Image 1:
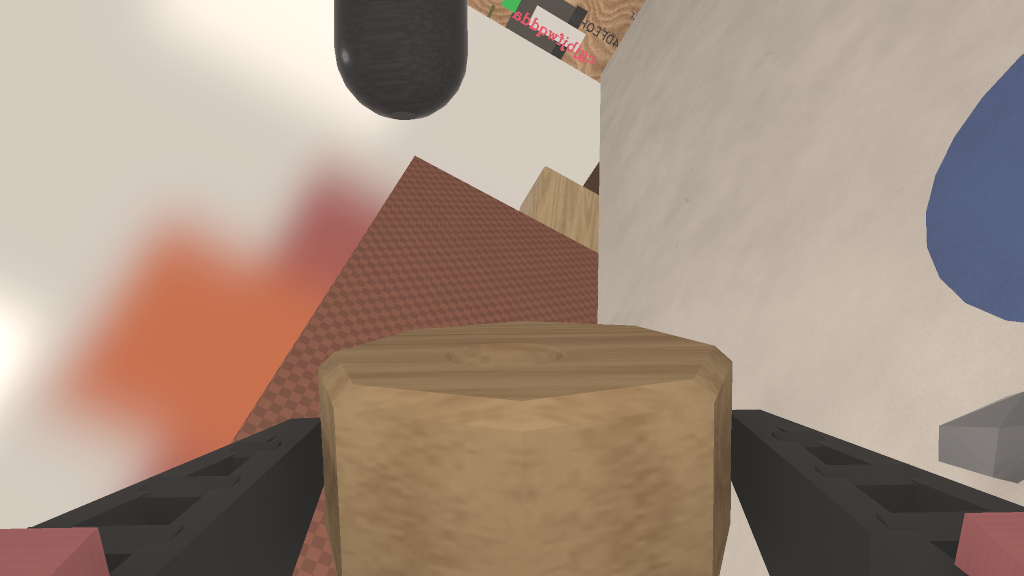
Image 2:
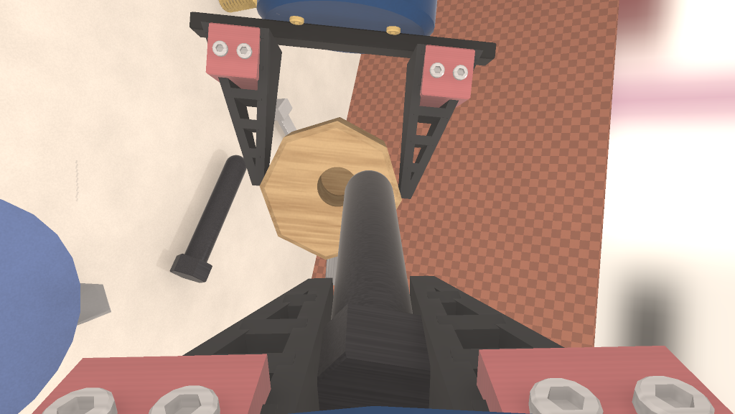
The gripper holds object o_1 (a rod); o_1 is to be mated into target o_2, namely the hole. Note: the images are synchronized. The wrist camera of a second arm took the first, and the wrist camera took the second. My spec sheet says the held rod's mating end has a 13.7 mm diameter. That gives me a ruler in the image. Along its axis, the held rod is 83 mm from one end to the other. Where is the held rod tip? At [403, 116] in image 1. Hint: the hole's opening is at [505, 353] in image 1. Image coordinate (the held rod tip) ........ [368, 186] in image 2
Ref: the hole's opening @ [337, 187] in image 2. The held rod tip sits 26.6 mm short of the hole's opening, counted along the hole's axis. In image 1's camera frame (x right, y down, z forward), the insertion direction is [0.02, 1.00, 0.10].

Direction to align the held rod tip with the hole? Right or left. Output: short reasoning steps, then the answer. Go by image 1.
Tip at [403, 116], hole at [505, 353]
Gap along the axis ≈ 26.6 mm
Pushed straight in, it lands at [412, 368]
Its miss has a component of 93.1 px left
Scale that way ≈ 8.88 px/mm
Offset = 93.1 / 8.88 = 10.5 mm
Answer: right
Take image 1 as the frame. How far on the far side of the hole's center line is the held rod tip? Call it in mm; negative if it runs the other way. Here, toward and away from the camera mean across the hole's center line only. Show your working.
Image 1: tip at [403, 116], hole at [505, 353]
Image 2: tip at [368, 186], hole at [337, 187]
Let g be the gap along the axis, d the offset away from image 1's camera, and s the offset to the right in image 1
s ≈ -10.5 mm
In image 1 it looks 24.8 mm out along the axis: 0.98 g + 0.2 d + 0.01 s = 24.8
In image 2 it looks -2.2 mm out along the axis: 0.22 g + 0.95 d + 0.22 s = -2.2
Solving: g = 26.6 mm, d = -6.1 mm
Answer: -6.1
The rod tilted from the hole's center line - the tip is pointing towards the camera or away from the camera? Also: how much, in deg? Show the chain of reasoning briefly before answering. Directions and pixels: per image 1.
If it were straight, the rod would be seen about 100° from end-on
It's seen about 108° from end-on
Its rear end leans 108 - 100 = 8° away from the camera, so its tip points towards the camera
Answer: towards, 8°
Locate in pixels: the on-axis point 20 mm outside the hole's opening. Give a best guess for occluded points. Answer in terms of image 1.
[501, 183]
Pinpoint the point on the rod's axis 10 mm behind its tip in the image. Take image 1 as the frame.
[401, 21]
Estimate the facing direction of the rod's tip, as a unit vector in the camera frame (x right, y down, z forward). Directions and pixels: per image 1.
[0.02, 1.00, -0.05]
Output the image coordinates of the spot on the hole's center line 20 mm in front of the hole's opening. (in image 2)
[334, 200]
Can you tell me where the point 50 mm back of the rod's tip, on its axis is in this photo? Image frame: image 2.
[371, 278]
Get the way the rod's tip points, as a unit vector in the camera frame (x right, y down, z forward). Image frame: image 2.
[-0.01, -0.40, 0.92]
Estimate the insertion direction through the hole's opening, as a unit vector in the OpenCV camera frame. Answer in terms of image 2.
[-0.02, -0.26, 0.97]
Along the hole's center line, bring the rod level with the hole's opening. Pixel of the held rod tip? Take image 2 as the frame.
[367, 170]
